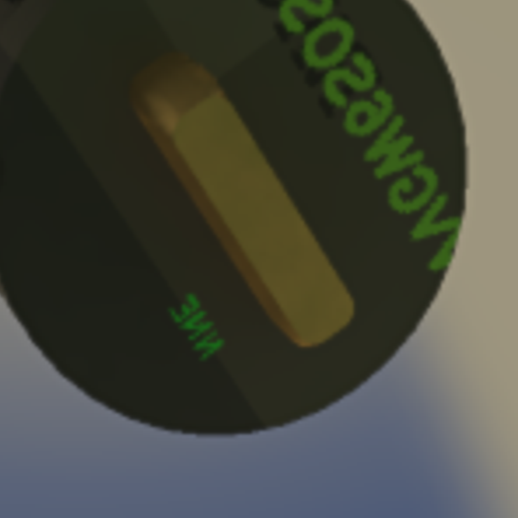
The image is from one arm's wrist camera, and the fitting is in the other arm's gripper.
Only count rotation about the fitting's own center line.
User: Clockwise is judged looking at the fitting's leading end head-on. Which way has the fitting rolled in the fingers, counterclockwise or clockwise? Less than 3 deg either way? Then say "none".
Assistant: Clockwise
